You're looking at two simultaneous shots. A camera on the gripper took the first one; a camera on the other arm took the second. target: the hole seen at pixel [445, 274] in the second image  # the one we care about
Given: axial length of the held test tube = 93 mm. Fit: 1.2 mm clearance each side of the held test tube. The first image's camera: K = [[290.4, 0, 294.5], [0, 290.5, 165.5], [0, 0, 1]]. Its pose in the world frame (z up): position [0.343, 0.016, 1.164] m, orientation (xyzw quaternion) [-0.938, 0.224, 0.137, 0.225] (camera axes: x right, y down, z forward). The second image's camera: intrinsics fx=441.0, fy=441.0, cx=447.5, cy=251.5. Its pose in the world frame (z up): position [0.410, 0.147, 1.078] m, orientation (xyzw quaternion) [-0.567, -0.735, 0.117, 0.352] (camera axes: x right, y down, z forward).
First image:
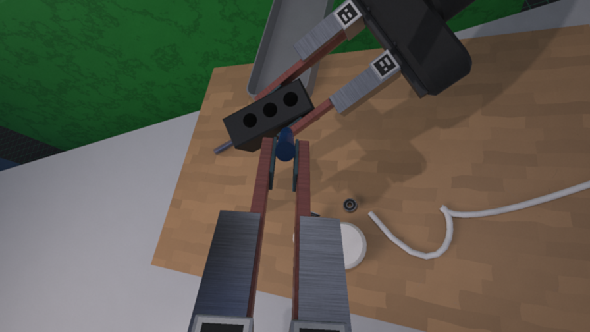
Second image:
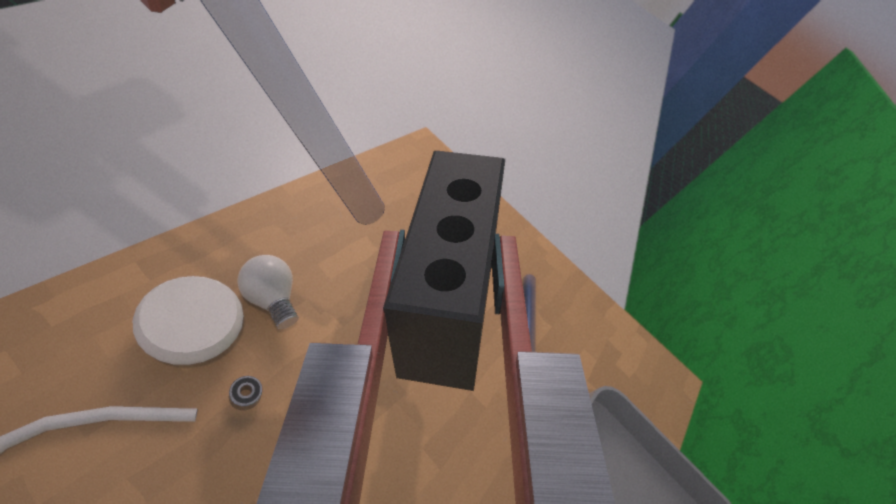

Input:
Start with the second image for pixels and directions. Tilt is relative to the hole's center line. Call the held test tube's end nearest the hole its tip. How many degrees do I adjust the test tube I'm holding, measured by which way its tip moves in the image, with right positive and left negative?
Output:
-18°
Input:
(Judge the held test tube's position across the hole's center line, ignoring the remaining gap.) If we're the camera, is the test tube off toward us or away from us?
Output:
away from us
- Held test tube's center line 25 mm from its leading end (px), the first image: [286, 136]
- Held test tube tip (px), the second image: [370, 213]
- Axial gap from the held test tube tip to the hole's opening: 8 mm
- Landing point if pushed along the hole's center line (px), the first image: [288, 134]
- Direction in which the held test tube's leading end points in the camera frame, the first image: [-0.02, -0.21, 0.98]
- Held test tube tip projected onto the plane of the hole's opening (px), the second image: [374, 230]
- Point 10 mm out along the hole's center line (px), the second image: [445, 253]
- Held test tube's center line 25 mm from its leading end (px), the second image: [331, 153]
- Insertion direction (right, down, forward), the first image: [0.19, 0.03, 0.98]
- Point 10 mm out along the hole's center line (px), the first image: [288, 96]
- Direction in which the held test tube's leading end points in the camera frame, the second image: [0.30, 0.59, 0.74]
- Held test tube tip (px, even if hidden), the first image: [286, 133]
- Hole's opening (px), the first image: [290, 99]
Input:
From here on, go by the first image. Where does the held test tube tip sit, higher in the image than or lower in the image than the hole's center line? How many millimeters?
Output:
30 mm lower
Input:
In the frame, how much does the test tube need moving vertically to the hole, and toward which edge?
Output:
30 mm, toward the top edge
